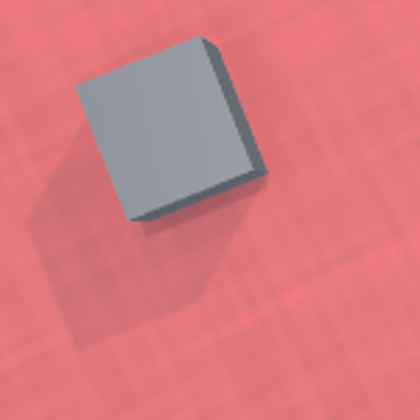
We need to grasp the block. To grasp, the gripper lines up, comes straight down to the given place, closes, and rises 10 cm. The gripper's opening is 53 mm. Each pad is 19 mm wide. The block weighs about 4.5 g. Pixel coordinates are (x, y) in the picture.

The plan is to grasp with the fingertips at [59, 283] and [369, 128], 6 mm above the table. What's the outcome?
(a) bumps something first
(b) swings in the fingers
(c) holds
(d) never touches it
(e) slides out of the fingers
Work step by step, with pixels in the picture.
Way in: clear.
The fingers overlap it by 6 mm from their tips.
Width at the pads: 19 mm
Once gripped, the pads press on it head-on.
Weight: about 4.5 g
Center of mass: [174, 131], 8 mm horizontally from the middle of where it's gripped
The pads can hold that.
Answer: c
